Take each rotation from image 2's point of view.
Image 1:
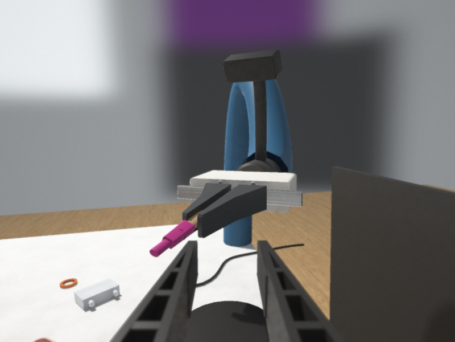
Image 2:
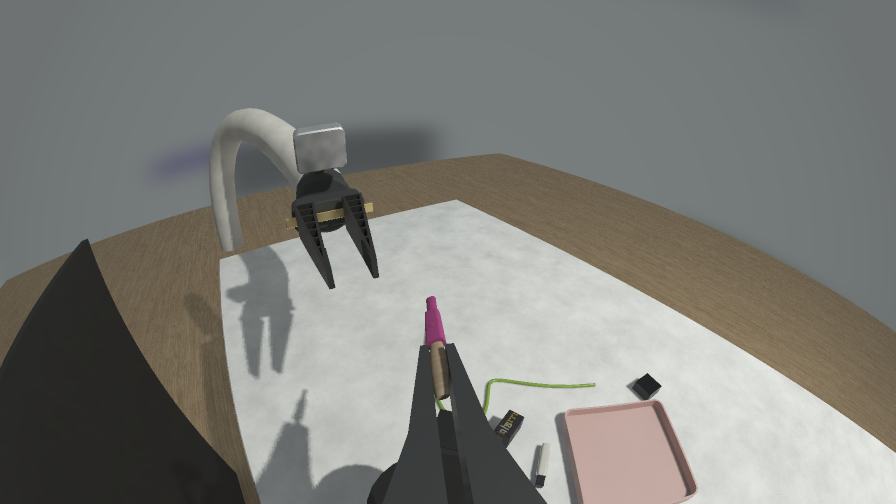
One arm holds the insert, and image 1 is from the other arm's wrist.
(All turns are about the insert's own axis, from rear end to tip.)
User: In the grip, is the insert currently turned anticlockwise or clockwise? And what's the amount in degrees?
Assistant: anticlockwise, 24°
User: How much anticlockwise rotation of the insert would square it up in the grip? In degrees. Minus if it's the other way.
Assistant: -24
